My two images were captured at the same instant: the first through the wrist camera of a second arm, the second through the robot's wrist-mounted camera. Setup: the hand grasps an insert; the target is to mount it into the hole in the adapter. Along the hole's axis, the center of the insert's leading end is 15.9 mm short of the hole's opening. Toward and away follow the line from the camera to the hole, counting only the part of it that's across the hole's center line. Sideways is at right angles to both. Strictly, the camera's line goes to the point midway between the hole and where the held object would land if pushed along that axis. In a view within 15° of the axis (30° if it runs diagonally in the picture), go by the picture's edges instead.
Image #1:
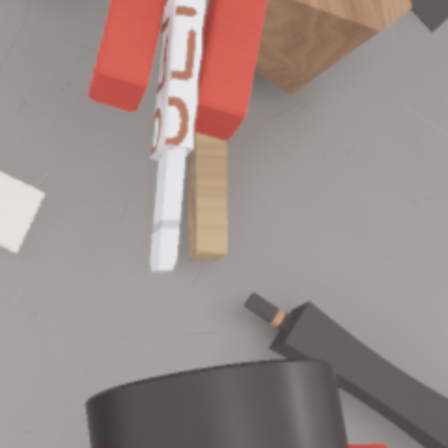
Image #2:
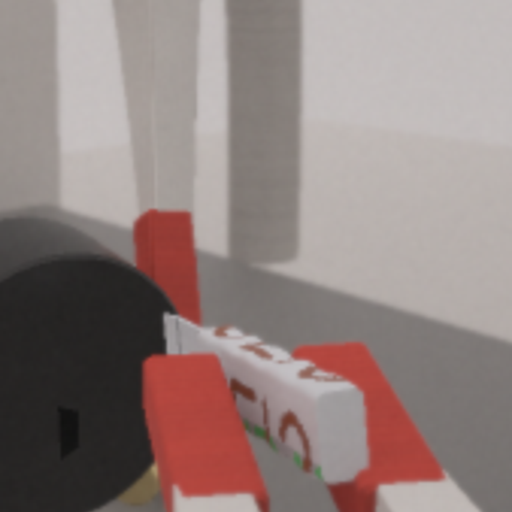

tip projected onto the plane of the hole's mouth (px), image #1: (176, 376)
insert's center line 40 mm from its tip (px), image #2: (305, 414)
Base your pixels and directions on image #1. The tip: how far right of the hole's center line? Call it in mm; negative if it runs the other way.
-1.7
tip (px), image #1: (161, 271)
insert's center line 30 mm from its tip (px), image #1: (178, 65)
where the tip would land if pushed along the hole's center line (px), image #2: (117, 296)
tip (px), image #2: (172, 338)
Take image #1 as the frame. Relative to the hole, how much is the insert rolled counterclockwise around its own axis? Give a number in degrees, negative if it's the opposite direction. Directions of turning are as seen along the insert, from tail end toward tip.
0.1
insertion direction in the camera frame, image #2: [-0.36, -0.32, 0.88]
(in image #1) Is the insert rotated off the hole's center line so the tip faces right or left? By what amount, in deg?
left, 13.3 deg
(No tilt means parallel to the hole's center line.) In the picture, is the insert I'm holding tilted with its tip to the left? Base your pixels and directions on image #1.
Yes
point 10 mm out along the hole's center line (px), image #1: (181, 334)
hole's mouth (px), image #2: (69, 431)
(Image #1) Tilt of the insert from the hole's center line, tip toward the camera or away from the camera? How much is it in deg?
away, 9.3 deg
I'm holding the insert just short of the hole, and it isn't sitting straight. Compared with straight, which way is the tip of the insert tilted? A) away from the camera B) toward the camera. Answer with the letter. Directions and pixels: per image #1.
A
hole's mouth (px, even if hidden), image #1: (190, 391)
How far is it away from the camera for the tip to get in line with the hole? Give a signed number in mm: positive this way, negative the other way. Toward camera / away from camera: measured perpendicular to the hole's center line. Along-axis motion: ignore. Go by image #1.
20.0
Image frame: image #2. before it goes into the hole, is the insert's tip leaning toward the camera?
no
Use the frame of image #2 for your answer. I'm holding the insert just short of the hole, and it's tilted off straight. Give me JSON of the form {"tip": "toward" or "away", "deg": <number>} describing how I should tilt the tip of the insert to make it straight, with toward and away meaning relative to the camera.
{"tip": "toward", "deg": 16.2}
